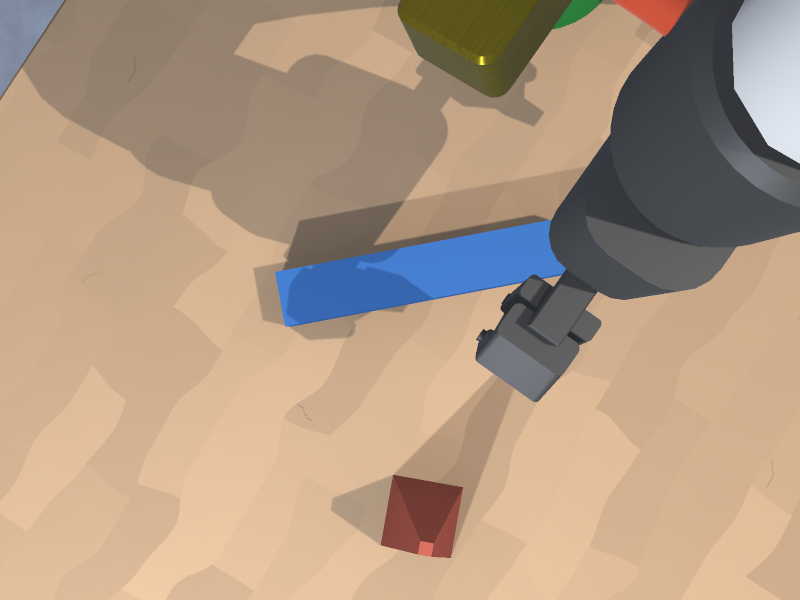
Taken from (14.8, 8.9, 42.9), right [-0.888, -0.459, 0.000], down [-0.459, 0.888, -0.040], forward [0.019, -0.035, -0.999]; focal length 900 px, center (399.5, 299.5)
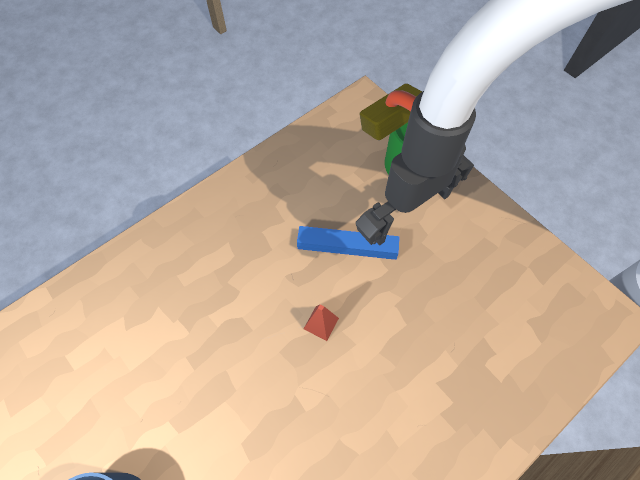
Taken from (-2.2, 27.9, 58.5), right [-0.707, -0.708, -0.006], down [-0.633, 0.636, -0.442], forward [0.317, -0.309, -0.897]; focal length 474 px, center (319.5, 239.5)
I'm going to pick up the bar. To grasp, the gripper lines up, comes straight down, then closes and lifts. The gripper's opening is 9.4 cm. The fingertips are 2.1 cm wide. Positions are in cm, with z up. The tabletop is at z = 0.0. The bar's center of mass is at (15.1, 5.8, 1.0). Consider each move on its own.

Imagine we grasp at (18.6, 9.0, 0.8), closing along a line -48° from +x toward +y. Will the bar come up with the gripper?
Yes.

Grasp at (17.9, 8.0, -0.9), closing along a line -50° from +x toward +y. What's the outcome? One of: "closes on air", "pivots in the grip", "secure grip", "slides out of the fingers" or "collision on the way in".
collision on the way in

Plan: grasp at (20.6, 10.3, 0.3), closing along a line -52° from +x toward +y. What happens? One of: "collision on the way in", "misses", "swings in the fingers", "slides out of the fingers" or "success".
success

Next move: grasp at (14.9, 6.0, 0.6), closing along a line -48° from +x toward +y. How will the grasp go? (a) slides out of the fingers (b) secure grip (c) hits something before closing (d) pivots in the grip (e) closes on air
b

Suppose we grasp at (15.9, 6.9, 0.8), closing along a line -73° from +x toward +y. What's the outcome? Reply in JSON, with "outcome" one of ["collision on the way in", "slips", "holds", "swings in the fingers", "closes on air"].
{"outcome": "holds"}

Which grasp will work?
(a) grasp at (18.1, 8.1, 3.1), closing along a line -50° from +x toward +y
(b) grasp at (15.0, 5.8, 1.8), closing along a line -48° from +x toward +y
(b)

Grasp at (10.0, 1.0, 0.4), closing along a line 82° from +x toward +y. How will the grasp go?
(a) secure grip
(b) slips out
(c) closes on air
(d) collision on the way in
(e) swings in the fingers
b

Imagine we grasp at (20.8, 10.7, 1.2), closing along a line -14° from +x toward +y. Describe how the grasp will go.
A finger catches its edge, and pushes it aside.

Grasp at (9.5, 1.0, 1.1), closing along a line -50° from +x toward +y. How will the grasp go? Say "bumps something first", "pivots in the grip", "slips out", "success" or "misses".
success
